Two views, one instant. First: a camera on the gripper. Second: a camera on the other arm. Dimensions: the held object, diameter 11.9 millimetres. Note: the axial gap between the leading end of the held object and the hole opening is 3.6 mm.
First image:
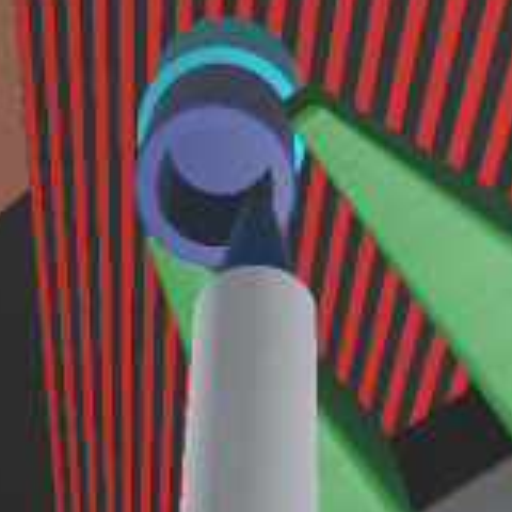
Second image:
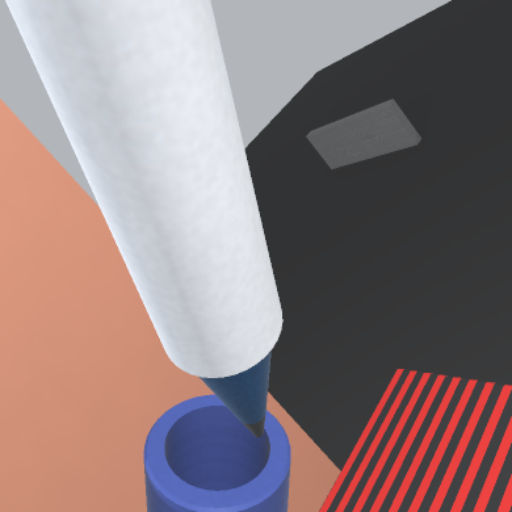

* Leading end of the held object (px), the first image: (259, 183)
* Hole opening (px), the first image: (214, 188)
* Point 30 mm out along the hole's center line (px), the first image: (202, 279)
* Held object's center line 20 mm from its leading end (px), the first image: (255, 307)
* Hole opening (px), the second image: (217, 444)
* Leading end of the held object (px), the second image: (258, 432)
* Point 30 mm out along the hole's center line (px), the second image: (217, 225)
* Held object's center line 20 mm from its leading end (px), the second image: (223, 328)
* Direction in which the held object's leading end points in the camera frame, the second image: [0.22, 0.78, 0.59]
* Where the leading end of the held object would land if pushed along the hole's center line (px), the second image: (257, 455)
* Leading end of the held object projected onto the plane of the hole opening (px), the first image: (259, 174)

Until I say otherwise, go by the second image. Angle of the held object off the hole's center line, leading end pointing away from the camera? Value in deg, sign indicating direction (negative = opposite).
17

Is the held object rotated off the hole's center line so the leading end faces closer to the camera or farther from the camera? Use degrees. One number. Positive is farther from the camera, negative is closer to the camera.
17

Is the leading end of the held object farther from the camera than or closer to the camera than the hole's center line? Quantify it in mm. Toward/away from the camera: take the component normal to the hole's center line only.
1.5 mm closer

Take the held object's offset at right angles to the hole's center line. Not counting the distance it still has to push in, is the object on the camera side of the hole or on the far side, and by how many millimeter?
On the camera side, 1.5 mm.

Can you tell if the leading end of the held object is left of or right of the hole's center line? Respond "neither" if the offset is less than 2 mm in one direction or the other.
Right

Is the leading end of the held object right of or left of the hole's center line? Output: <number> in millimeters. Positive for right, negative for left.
5.0

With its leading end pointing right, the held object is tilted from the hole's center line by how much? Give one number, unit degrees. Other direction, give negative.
12

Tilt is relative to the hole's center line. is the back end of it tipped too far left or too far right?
left

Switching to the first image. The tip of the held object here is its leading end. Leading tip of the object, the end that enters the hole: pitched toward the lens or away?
Toward the lens
